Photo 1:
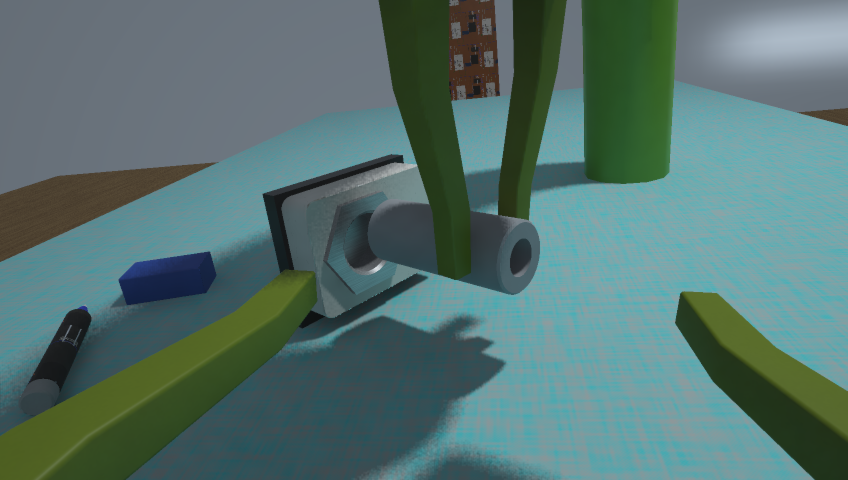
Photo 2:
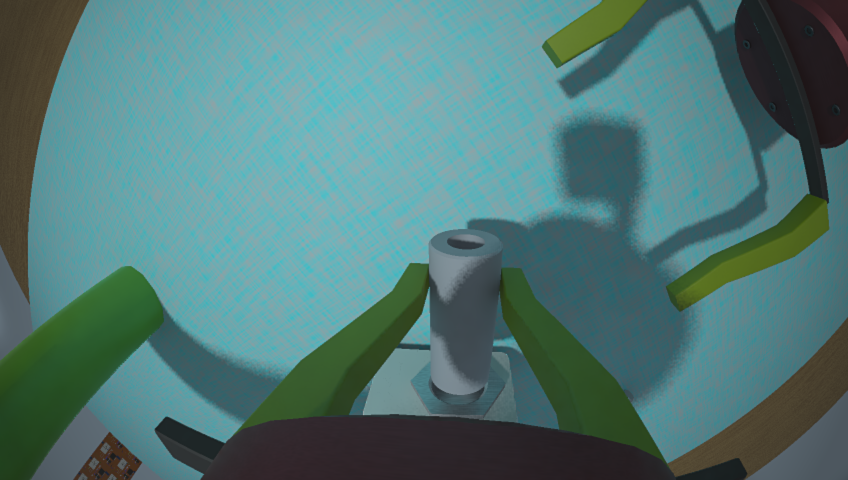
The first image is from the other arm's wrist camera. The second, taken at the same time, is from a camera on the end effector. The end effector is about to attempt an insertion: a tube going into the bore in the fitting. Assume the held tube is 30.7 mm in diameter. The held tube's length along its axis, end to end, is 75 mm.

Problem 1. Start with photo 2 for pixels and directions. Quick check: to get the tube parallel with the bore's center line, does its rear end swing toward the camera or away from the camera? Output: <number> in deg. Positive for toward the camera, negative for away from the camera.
0
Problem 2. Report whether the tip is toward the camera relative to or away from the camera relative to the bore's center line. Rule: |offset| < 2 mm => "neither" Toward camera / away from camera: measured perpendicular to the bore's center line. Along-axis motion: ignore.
Toward
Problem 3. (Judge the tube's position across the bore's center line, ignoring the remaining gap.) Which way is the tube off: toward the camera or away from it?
Toward the camera, 10.4 mm.
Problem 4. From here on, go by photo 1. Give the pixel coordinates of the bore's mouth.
(369, 242)
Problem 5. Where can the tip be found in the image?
(391, 229)
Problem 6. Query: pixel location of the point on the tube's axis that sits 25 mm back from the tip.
(428, 237)
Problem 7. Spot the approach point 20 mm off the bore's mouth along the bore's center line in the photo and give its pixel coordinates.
(396, 249)
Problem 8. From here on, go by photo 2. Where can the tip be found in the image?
(459, 373)
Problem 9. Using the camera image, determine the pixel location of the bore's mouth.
(458, 382)
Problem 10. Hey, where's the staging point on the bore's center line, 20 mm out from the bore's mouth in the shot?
(459, 358)
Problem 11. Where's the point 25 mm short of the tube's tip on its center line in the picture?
(462, 337)
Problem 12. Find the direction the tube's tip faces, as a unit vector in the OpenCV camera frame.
[0.02, 0.92, 0.39]
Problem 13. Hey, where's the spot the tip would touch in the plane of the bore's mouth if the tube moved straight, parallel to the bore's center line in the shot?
(458, 395)
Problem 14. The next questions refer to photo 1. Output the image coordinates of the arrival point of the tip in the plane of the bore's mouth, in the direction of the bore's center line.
(366, 224)
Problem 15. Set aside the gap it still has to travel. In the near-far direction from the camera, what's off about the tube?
It's too near the camera.
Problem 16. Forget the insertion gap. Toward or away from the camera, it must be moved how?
Away from the camera
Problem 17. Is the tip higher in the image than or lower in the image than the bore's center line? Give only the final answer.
Higher
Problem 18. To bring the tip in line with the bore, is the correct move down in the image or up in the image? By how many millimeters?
Down, 9.0 mm
